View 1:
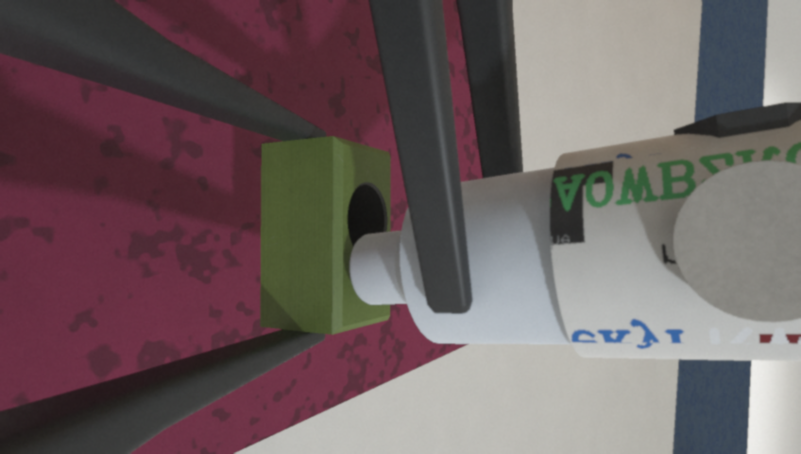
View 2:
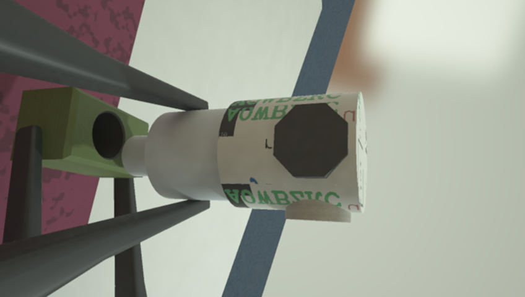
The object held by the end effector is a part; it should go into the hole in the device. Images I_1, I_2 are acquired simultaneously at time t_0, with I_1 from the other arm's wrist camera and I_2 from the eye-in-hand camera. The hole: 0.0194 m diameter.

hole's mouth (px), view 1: (368, 220)
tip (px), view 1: (369, 269)
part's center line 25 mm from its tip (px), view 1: (458, 262)
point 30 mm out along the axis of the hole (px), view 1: (472, 218)
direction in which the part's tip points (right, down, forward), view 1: [-0.86, 0.10, 0.50]
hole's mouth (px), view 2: (109, 135)
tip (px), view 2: (135, 156)
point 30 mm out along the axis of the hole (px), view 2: (174, 132)
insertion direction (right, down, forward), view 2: [-0.97, 0.03, 0.26]
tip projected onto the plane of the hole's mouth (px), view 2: (127, 156)
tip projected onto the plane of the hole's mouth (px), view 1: (355, 268)
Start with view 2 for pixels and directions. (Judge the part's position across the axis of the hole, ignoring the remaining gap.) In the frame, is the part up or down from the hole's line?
It's down from the line in the frame.
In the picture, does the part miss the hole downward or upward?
It misses downward in the picture.
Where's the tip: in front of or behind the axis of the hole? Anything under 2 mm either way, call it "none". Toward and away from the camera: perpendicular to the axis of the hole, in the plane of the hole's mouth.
behind
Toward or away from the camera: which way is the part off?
Away from the camera
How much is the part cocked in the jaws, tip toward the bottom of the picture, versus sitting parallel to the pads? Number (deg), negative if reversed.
0
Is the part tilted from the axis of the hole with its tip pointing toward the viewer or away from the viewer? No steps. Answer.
away
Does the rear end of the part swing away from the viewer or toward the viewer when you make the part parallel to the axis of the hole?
away
